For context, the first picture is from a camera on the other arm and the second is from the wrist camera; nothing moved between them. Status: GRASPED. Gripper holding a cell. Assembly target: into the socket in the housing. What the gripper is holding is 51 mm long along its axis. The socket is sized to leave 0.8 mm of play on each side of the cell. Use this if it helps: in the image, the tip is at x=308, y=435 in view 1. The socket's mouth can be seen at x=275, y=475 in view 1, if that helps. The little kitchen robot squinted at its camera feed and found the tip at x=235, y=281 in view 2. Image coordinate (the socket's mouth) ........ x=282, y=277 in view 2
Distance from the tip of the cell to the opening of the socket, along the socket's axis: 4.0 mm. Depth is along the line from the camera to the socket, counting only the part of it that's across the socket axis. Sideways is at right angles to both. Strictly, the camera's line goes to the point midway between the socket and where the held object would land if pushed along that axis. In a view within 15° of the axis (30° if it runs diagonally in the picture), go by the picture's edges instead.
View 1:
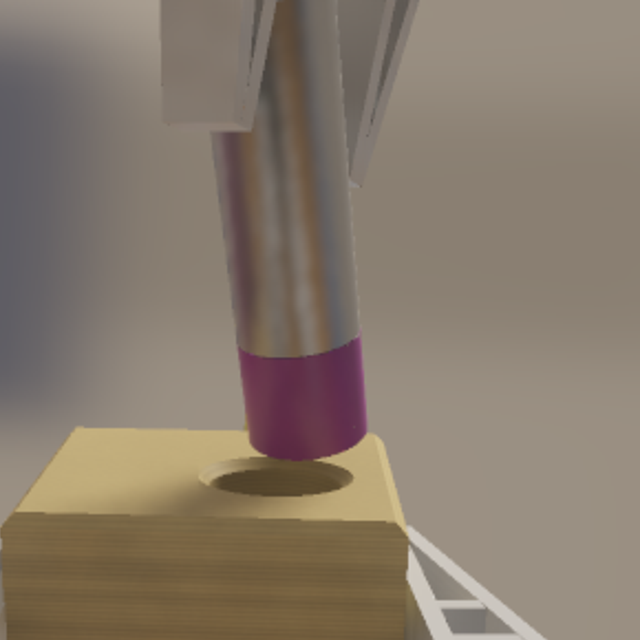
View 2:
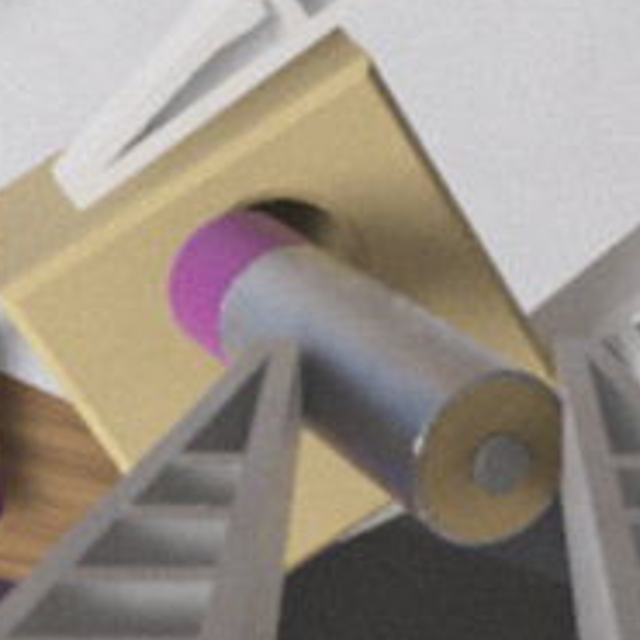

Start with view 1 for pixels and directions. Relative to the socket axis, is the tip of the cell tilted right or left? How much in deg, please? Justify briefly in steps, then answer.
Tip at x=308, y=435
30 mm back along its center line: x=283, y=186
If it were straight, that would be at x=316, y=175
The difference has a component of 33.2 px left
At about 9.06 px/mm, that's 33.2 / 9.06 = 3.7 mm
Its tail end leans asin(3.7 / 30) = 7° that way, so its tip points right
So: 7 degrees right
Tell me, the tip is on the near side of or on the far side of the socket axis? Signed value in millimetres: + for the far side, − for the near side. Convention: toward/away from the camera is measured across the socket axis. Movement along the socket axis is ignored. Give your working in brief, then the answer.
View 1: tip at x=308, y=435, socket at x=275, y=475
View 2: tip at x=235, y=281, socket at x=282, y=277
Let g be the gap along the axis, d the offset away from view 1's camera, and s the offset to the right in view 1
s ≈ 3.7 mm
In view 1 it looks 4.9 mm out along the axis: 0.97 g + 0.26 d = 4.9
In view 2 it looks -4.2 mm across the axis (right is positive): -1.0 d - 0.05 s = -4.2
Solving: g = 4.0 mm, d = 4.0 mm
So: 4.0
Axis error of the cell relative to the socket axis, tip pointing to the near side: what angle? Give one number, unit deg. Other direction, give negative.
-13
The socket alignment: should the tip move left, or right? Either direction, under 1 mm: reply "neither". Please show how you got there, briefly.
Tip at x=308, y=435, socket at x=275, y=475
Gap along the axis ≈ 4.0 mm
Pushed straight in, it lands at x=307, y=467
Its miss has a component of 31.3 px right
Scale that way ≈ 8.38 px/mm
Offset = 31.3 / 8.38 = 3.7 mm
So: left
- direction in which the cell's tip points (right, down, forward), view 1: [0.13, 0.86, 0.50]
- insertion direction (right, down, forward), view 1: [0.00, 0.95, 0.31]
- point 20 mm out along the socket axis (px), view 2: x=321, y=344
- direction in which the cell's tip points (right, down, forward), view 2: [-0.45, -0.29, 0.84]
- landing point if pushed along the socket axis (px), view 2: x=228, y=269
